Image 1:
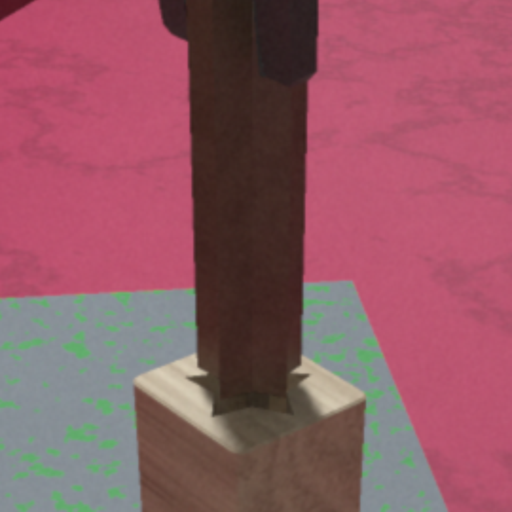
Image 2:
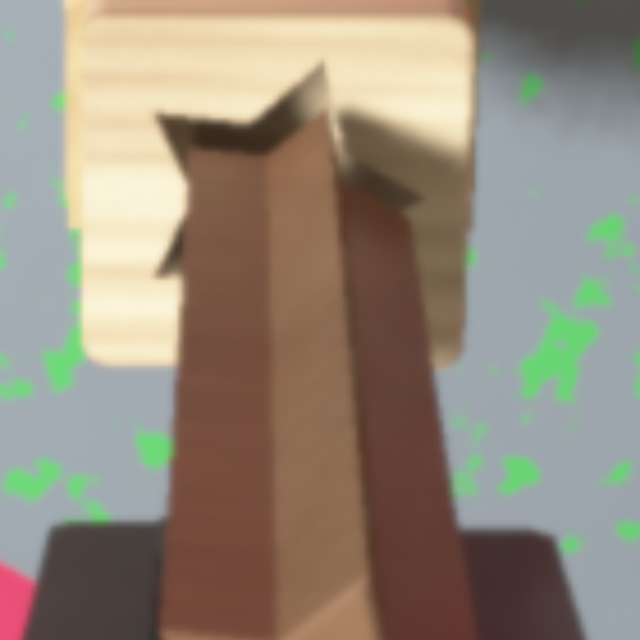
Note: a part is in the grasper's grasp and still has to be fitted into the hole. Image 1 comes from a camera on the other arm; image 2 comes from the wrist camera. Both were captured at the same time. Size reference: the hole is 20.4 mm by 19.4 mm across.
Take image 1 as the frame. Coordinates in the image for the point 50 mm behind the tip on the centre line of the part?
(249, 48)

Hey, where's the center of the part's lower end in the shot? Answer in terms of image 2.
(287, 215)

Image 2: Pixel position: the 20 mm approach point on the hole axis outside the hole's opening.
(276, 298)

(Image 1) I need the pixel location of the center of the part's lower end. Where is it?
(250, 376)

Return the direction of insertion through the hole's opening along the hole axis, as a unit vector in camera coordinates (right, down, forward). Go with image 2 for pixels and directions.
[0.08, -0.33, 0.94]

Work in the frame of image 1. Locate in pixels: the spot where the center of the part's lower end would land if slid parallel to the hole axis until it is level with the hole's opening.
(250, 390)

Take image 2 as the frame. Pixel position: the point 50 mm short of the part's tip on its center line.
(299, 523)

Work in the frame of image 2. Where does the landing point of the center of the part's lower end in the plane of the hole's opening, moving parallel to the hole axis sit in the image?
(287, 204)

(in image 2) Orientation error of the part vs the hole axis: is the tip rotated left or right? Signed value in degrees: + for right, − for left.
0

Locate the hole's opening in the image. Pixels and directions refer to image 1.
(249, 386)

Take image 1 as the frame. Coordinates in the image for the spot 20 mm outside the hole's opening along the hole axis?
(249, 269)

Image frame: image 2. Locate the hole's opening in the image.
(274, 197)
